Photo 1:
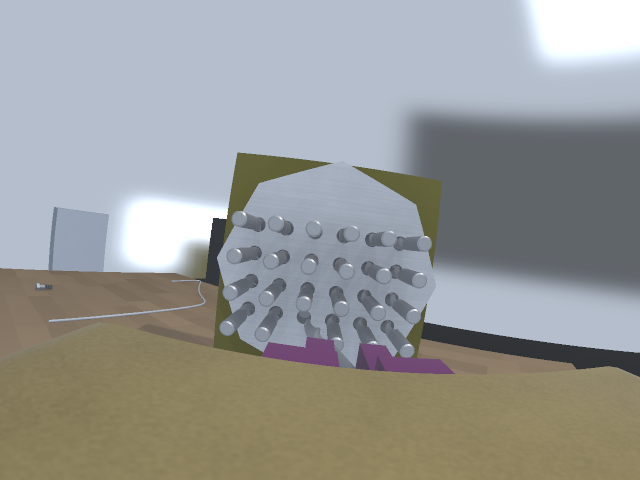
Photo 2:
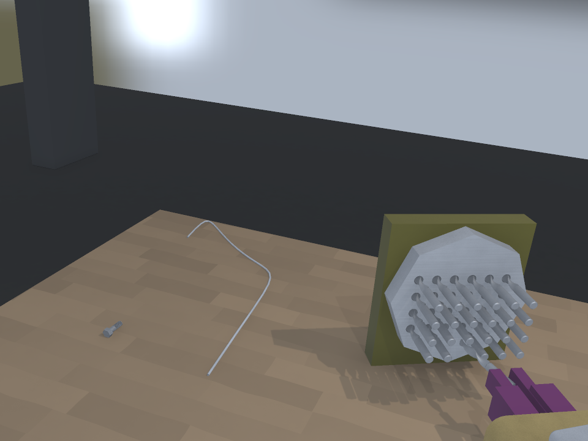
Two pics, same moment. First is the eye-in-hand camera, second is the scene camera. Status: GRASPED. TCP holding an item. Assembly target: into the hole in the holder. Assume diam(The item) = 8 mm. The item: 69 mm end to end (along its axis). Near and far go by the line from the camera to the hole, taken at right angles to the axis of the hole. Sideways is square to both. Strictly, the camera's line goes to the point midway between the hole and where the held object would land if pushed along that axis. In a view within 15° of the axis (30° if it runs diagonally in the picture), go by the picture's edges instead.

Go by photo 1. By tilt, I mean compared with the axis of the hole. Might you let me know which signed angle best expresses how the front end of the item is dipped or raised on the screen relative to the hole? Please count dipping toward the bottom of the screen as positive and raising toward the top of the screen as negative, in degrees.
-3°
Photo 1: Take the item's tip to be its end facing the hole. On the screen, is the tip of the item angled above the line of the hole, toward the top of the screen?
Yes
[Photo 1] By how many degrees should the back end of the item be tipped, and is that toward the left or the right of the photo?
15°, toward the left.
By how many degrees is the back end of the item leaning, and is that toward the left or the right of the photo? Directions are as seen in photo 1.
15°, toward the right.
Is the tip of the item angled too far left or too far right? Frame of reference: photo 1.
Too far left
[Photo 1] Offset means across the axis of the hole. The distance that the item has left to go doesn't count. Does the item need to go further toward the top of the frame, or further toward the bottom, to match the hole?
Further toward the bottom
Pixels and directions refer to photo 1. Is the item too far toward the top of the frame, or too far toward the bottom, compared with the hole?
Too far toward the top
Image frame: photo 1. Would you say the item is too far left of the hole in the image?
No
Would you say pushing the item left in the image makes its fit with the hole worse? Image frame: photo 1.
No
